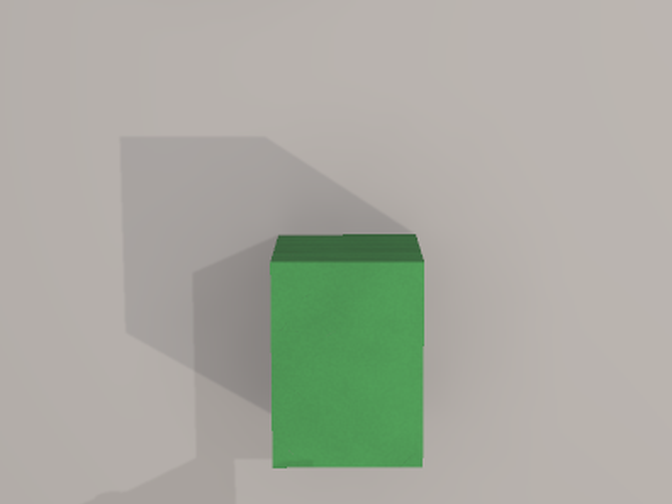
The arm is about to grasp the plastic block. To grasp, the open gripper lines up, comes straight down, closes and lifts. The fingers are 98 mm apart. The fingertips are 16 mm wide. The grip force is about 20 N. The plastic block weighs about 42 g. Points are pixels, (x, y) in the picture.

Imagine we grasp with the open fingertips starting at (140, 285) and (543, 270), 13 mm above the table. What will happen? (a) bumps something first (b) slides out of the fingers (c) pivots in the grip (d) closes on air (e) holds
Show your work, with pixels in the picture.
Way in: clear.
The fingers overlap it by 14 mm from their tips.
Width at the pads: 34 mm
Once gripped, the pads press on it head-on.
Weight: about 42 g
Center of mass: (347, 345), 19 mm horizontally from the middle of where it's gripped
The pads can hold that.
Answer: e
